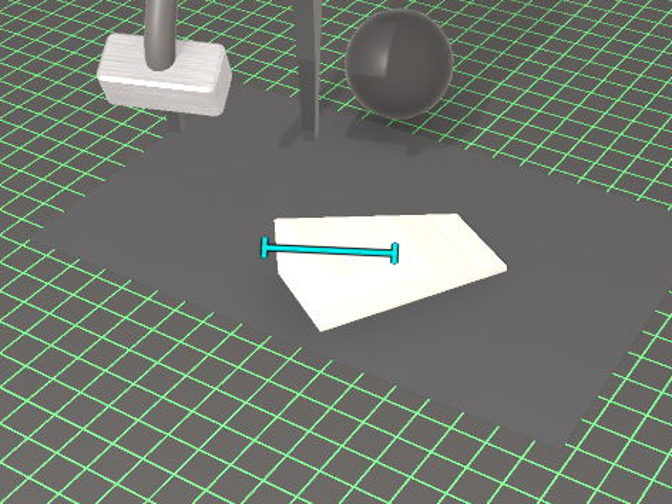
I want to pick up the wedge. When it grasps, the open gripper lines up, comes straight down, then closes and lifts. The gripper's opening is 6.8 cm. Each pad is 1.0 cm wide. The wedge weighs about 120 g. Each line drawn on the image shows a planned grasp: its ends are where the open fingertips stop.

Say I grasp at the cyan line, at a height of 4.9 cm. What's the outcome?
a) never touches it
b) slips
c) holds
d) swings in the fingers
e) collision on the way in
a
